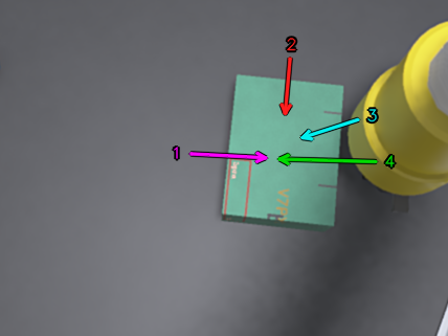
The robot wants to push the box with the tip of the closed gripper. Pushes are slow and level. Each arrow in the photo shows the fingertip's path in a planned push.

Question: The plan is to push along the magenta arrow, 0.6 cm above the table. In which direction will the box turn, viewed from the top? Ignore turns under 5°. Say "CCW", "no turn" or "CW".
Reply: no turn
